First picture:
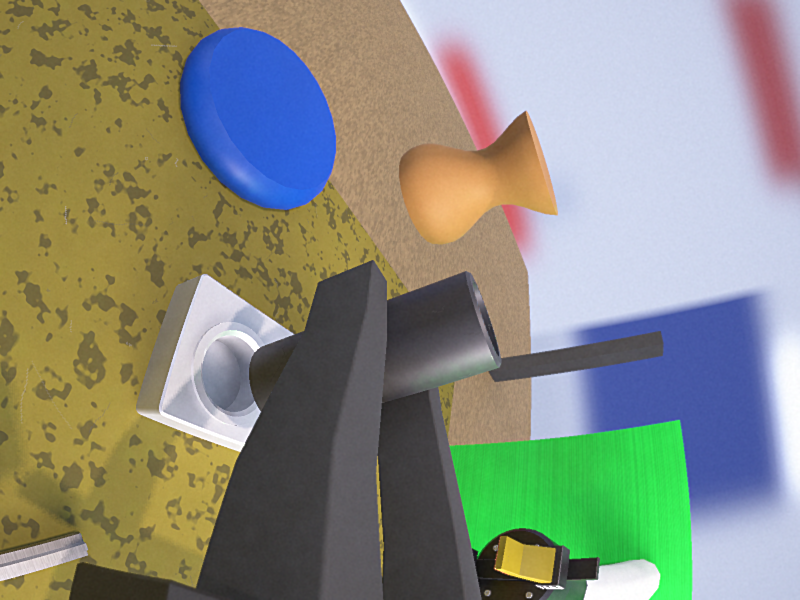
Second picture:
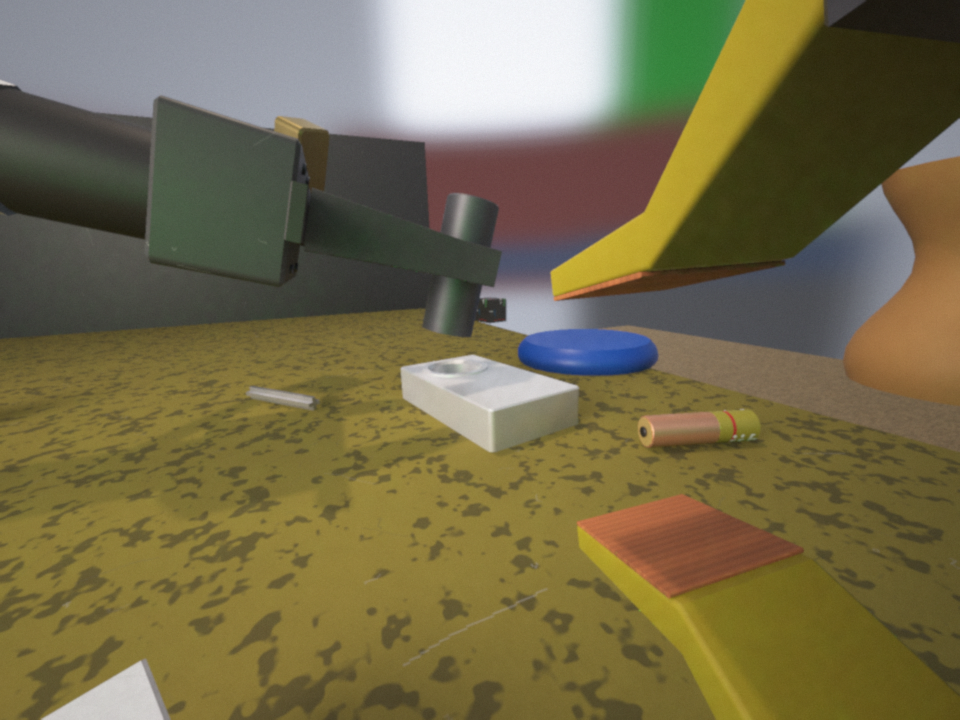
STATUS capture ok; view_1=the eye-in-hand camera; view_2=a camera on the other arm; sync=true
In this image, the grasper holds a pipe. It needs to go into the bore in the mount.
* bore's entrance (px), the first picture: (236, 373)
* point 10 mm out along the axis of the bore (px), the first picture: (252, 371)
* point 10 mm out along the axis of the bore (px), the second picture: (454, 350)
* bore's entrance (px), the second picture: (455, 366)
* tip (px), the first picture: (277, 386)
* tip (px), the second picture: (446, 331)
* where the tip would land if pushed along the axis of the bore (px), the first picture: (237, 389)
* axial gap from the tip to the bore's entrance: 22.8 mm

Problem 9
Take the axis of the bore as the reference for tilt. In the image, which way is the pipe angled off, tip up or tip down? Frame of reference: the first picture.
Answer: Tip down

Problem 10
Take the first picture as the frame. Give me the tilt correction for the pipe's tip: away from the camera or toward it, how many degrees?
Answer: Away from the camera, 11°

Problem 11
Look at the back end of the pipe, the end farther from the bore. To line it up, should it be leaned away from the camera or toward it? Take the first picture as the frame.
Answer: Toward it
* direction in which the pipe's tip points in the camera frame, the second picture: [-0.21, 0.96, 0.19]
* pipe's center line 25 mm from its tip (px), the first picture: (337, 367)
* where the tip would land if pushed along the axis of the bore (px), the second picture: (448, 368)

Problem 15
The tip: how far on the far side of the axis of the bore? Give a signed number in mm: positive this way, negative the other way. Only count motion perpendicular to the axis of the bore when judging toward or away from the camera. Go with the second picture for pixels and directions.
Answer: -4.8

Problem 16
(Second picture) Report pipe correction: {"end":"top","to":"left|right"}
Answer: {"end":"top","to":"left"}

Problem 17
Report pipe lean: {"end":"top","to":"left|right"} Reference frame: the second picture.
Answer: {"end":"top","to":"right"}
